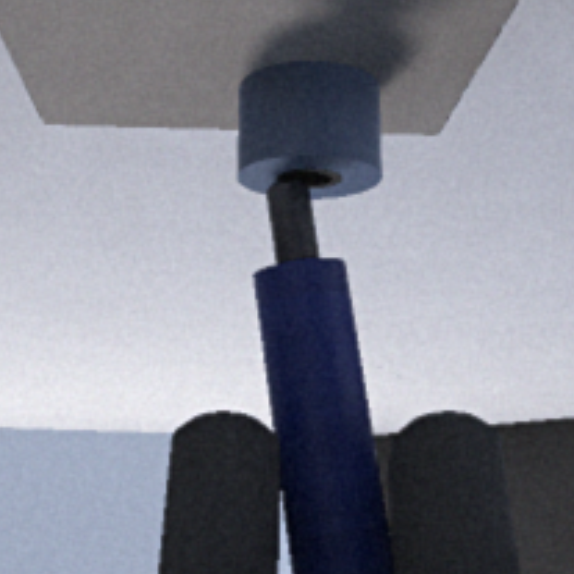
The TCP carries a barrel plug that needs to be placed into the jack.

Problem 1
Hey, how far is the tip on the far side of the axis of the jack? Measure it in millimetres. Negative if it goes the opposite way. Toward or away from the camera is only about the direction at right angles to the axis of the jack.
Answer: 0
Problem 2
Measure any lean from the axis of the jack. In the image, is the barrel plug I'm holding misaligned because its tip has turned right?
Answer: No
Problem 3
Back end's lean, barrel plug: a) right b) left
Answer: a
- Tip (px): [286, 182]
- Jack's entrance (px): [309, 178]
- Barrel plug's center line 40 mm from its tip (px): [336, 526]
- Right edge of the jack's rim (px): [332, 178]
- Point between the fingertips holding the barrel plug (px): [334, 446]
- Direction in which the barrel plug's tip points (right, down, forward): [-0.15, -0.93, 0.34]
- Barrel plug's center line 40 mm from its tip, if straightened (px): [284, 530]
